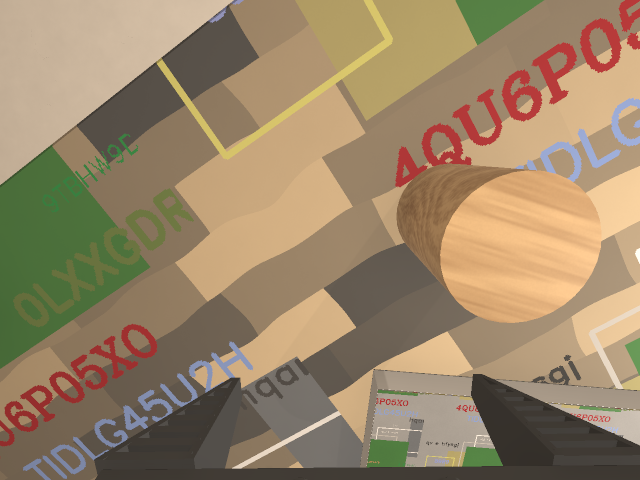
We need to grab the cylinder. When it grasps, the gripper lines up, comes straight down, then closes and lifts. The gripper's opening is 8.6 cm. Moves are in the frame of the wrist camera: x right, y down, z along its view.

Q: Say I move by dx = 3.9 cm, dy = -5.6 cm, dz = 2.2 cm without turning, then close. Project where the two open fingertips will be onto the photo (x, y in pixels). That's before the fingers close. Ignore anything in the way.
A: (341, 238) and (539, 234)

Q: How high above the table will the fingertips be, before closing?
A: 6.2 cm

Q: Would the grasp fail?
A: Yes.
